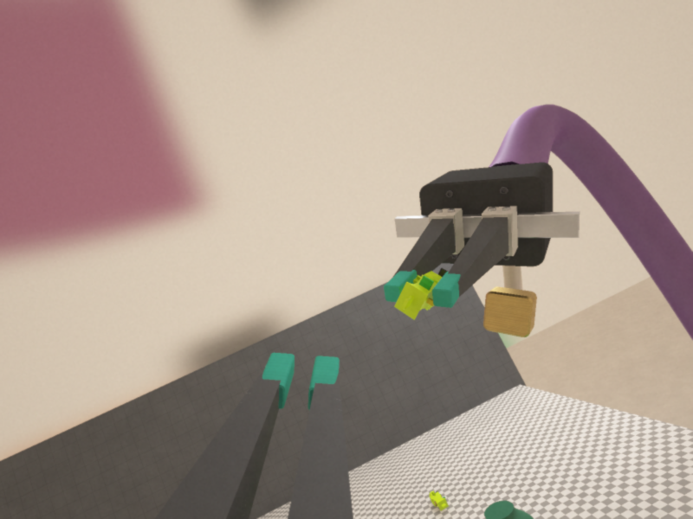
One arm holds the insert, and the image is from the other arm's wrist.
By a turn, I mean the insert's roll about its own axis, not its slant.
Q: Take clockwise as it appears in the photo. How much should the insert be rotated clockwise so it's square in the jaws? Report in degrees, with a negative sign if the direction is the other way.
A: -28

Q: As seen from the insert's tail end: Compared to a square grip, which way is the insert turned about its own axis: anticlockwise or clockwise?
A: anticlockwise

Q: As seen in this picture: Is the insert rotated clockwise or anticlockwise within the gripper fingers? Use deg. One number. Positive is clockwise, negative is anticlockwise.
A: 28

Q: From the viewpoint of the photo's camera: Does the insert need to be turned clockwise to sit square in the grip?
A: no
